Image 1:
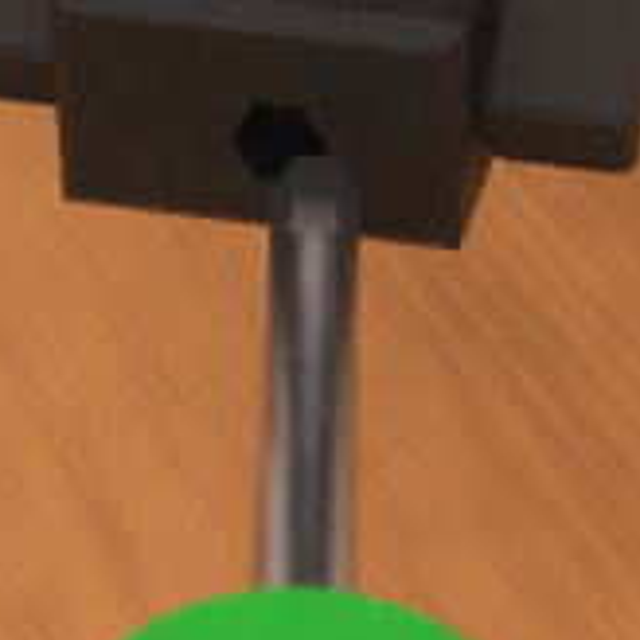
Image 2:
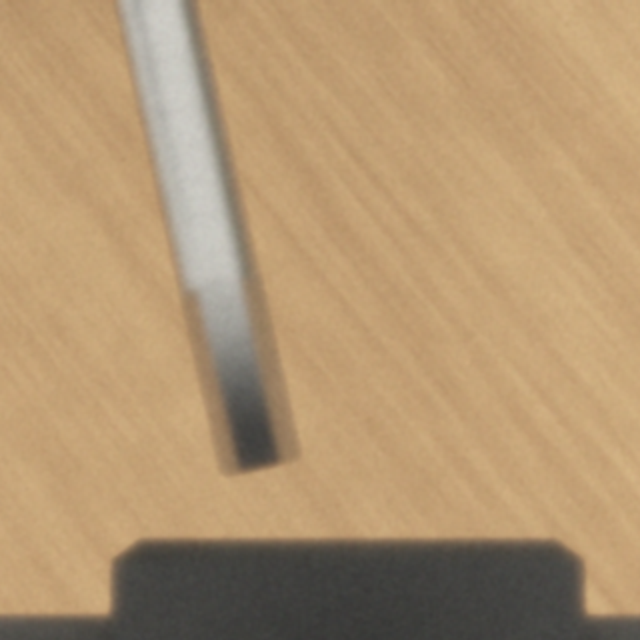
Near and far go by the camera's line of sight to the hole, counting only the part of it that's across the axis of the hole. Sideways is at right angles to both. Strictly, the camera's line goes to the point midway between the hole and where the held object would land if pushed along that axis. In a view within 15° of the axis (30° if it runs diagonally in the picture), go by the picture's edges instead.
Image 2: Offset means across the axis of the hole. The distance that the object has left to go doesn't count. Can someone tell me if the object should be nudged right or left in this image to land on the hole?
It should be nudged right.
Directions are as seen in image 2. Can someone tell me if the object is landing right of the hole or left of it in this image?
It's landing left of it.
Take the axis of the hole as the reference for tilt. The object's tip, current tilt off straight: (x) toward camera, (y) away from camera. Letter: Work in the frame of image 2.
y
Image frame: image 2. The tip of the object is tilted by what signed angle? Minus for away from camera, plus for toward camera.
-8°
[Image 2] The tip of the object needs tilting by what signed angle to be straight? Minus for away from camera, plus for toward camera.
+8°
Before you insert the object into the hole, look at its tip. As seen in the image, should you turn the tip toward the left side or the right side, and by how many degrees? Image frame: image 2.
The left side, 13 degrees
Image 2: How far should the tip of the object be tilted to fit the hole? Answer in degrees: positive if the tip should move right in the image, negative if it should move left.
-13°
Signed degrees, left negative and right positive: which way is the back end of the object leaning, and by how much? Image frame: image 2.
-13°
